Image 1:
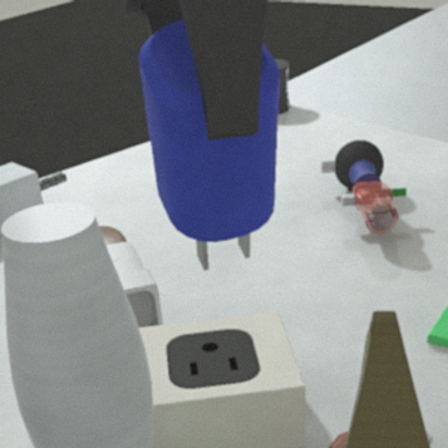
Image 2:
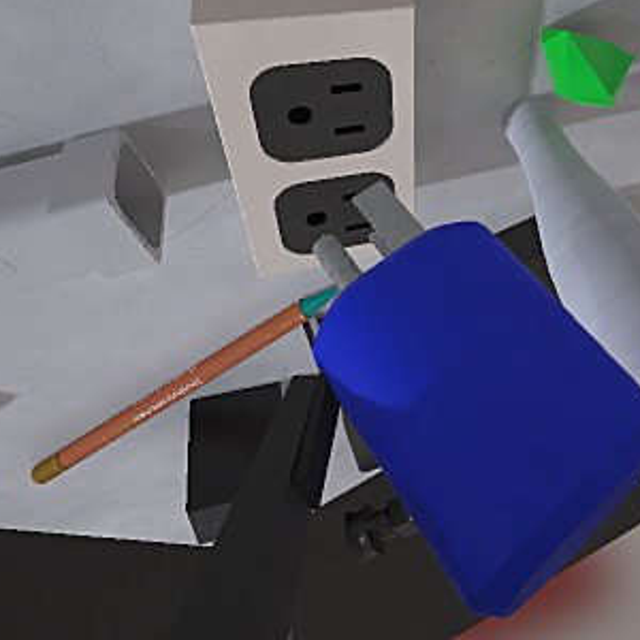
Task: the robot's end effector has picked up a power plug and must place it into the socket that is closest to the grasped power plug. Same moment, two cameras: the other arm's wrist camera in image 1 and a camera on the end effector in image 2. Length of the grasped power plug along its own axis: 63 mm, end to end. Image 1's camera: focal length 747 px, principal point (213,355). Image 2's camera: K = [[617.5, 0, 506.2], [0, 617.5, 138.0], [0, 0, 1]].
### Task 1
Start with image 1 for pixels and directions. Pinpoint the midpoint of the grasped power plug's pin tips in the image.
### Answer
(217,245)
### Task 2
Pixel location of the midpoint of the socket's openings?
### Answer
(211,357)
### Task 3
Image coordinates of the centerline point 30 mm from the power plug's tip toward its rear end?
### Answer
(213,166)
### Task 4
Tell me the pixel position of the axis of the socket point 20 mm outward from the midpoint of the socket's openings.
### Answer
(207,304)
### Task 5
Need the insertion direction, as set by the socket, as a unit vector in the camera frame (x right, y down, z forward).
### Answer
[0.08, 0.82, 0.57]
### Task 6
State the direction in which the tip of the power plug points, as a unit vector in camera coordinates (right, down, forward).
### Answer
[0.04, 0.56, 0.82]
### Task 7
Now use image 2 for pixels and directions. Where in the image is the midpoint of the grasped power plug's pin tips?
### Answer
(351,225)
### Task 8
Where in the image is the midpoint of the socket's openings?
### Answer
(326,112)
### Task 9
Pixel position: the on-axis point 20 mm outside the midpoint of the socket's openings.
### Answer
(337,170)
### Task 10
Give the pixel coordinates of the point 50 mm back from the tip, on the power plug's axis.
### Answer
(524,445)
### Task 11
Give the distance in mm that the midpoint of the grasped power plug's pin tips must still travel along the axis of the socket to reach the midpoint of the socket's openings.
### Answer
40 mm
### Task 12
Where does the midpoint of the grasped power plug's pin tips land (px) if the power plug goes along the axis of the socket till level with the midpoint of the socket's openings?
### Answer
(325,96)
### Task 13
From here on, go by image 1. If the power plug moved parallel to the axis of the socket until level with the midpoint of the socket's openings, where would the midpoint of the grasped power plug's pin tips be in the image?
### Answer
(226,355)
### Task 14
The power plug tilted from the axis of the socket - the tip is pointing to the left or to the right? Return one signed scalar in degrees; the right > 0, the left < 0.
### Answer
-1
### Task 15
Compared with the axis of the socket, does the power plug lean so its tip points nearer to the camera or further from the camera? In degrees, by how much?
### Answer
further, 21 degrees
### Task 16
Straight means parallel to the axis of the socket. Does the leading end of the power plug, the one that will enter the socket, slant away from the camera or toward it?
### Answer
away
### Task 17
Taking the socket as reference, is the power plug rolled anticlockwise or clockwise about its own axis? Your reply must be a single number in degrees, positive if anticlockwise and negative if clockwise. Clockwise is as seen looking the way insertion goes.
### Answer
12
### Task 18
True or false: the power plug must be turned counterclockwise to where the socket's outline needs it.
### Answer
False
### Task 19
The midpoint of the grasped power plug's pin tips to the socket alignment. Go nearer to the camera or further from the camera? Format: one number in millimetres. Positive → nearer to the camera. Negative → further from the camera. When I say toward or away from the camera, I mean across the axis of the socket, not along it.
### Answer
0
